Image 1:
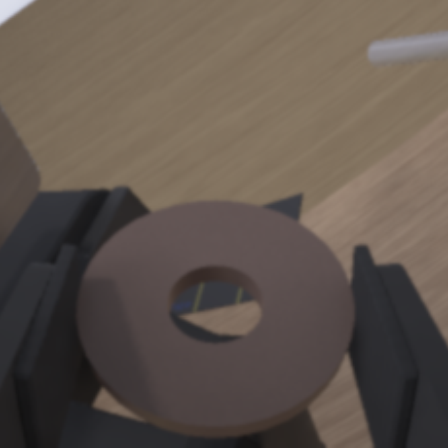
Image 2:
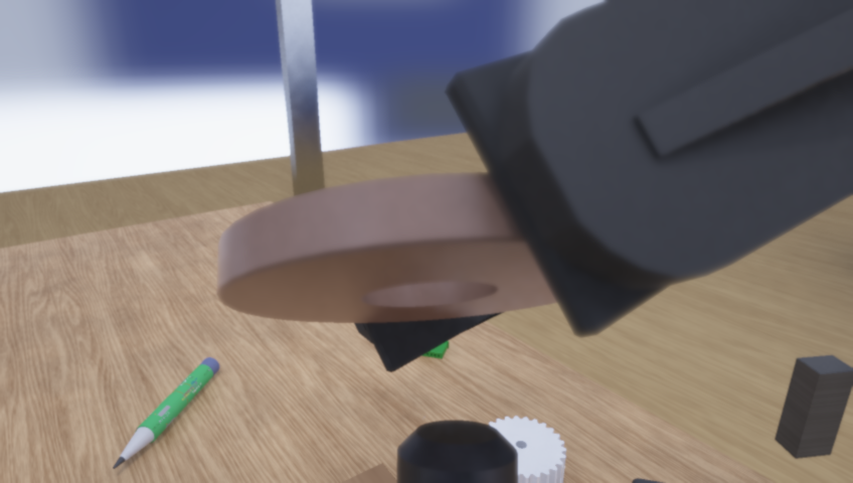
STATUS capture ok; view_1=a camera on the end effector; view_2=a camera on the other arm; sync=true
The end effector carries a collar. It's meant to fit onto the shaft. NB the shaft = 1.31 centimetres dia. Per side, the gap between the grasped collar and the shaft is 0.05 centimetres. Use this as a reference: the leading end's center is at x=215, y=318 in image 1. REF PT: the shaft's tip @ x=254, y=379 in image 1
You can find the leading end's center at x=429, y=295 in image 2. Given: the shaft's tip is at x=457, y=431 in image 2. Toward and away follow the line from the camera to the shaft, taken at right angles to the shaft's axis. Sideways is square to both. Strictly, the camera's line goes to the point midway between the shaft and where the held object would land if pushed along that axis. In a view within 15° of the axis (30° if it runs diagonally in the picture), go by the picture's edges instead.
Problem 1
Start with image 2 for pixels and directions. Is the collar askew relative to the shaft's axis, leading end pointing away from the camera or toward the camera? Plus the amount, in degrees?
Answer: Toward, 12°
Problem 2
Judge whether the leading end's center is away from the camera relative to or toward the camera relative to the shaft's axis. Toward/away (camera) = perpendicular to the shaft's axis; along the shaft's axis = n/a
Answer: Toward
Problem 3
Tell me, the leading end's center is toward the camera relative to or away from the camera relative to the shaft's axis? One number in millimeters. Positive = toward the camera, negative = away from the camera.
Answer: 4.6
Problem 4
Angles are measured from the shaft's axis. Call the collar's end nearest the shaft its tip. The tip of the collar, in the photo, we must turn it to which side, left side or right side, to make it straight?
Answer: left
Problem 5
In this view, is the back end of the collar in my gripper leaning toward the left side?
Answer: Yes
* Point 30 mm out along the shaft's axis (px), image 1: x=213, y=293
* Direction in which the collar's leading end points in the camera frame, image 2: [0.07, 0.96, -0.27]
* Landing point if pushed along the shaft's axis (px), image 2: x=428, y=444
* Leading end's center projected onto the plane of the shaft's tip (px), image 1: x=235, y=357
